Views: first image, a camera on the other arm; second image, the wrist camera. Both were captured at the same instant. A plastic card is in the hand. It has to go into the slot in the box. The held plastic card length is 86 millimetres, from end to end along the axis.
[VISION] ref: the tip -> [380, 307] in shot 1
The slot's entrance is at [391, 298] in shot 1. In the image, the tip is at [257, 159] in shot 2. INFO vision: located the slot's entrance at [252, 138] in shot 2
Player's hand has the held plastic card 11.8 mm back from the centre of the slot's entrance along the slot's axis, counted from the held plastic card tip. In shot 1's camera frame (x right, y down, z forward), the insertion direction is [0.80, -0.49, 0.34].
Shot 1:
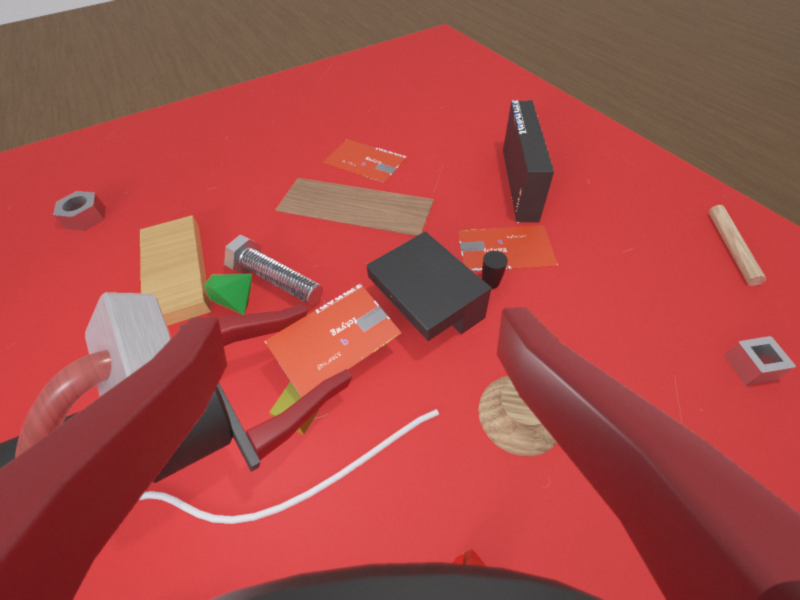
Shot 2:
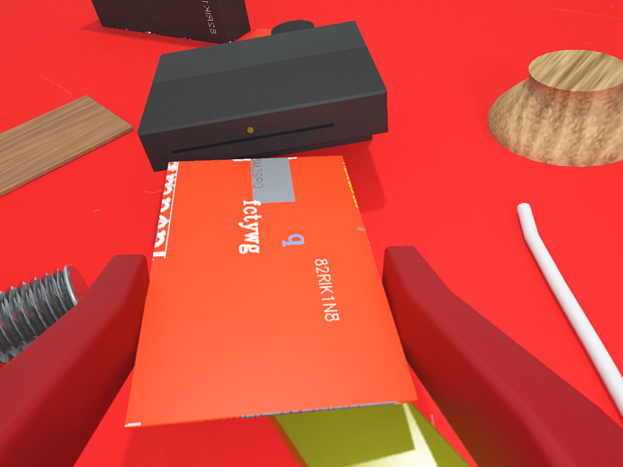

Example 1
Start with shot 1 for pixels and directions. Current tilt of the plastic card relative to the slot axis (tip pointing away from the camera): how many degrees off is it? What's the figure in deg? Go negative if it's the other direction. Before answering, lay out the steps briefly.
If it were straight, the plastic card would be seen about 73° from end-on
It's seen about 72° from end-on
Its back end leans 73 - 72 = 1° toward the camera, so its tip points away from the camera
Answer: +1
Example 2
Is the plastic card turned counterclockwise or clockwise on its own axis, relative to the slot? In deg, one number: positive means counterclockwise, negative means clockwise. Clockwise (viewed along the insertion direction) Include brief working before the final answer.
Across its tip, its midline runs from [361, 284] to [400, 331]
Matched to the slot, that would run from [361, 288] to [400, 328]
So it's rolled about 10° clockwise
Answer: -10
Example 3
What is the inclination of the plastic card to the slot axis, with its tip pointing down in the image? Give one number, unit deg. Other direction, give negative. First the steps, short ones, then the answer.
Tip at [380, 307]
50 mm back along its center line: [326, 342]
If it were straight, that would be at [325, 341]
The difference has a component of 1.1 px down in the image
At about 1.35 px/mm, that's 1.1 / 1.35 = 0.8 mm
Its back end leans asin(0.8 / 50) = 1° that way, so its tip points up in the image
Answer: -1
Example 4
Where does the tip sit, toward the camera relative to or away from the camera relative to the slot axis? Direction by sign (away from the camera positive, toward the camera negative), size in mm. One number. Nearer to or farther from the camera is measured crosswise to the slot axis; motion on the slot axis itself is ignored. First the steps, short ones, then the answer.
Shot 1: tip at [380, 307], slot at [391, 298]
Shot 2: tip at [257, 159], slot at [252, 138]
Let g be the gap along the axis, d the offset away from shot 1's camera, and s the offset downward in shot 1
s ≈ 1.3 mm
In shot 1 it looks 11.2 mm out along the axis: 0.95 g + 0.32 d = 11.2
In shot 2 it looks 6.5 mm out along the axis: 0.52 g + 0.79 d + 0.32 s = 6.5
Solving: g = 11.8 mm, d = -0.1 mm
Answer: -0.1
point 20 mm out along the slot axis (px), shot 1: [371, 311]
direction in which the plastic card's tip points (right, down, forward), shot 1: [0.79, -0.50, 0.36]
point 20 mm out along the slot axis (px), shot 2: [253, 173]
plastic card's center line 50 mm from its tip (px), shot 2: [265, 274]
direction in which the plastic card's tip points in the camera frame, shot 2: [-0.12, -0.65, 0.75]
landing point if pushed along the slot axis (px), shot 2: [256, 139]
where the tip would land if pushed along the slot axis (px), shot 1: [392, 300]
